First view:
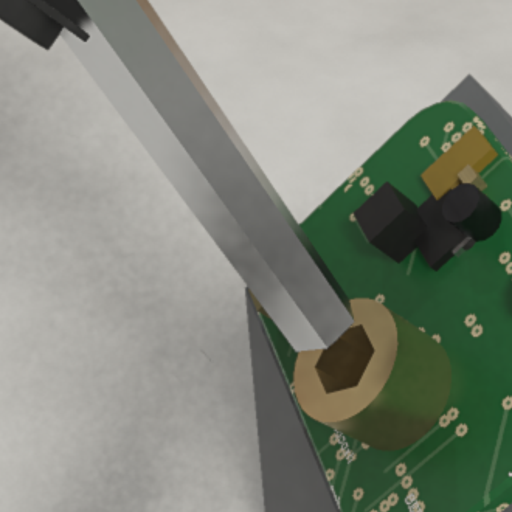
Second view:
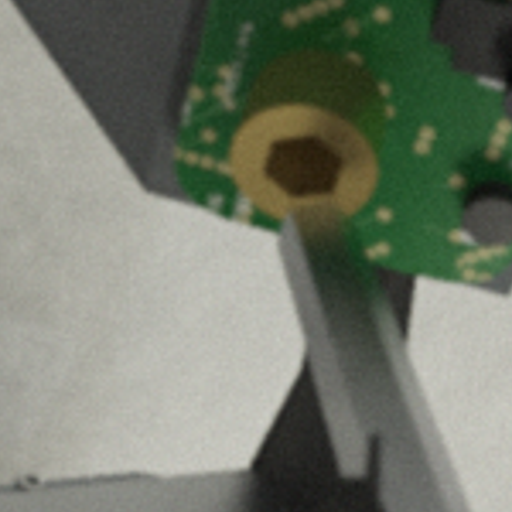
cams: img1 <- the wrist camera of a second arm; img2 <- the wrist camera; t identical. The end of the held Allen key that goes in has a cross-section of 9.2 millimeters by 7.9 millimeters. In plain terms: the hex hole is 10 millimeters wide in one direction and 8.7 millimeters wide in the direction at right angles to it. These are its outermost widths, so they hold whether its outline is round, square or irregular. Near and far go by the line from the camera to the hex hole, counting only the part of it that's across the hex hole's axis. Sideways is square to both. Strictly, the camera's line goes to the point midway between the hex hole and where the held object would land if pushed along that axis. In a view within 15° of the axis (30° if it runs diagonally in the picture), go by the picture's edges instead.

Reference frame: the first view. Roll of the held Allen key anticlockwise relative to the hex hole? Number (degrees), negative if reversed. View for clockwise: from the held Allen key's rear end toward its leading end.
-5
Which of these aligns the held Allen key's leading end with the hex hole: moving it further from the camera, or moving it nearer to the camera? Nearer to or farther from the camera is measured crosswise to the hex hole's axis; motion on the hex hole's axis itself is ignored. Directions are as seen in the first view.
Further
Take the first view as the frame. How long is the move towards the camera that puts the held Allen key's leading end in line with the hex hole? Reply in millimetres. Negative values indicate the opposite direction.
-3.0
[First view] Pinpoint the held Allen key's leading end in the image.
(325, 328)
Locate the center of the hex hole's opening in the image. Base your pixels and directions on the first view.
(344, 359)
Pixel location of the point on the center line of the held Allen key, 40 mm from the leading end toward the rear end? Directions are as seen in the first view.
(129, 52)
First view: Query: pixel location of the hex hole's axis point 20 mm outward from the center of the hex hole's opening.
(234, 295)
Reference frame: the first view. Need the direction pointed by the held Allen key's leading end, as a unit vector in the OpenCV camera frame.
[0.44, 0.68, 0.58]
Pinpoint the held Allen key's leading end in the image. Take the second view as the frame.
(315, 231)
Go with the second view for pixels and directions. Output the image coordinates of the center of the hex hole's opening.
(303, 167)
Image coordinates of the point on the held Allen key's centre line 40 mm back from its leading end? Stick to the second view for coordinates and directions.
(399, 475)
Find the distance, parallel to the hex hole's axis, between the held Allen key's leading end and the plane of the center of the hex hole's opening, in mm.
8.1 mm
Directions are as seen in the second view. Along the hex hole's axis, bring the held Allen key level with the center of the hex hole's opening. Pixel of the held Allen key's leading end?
(325, 186)
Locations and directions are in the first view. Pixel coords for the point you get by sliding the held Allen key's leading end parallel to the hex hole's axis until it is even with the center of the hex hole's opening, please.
(366, 352)
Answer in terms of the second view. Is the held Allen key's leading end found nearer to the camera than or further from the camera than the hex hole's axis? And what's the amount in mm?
Further, 2.0 mm
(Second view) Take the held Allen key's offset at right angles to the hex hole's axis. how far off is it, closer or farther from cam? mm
farther, 2.0 mm
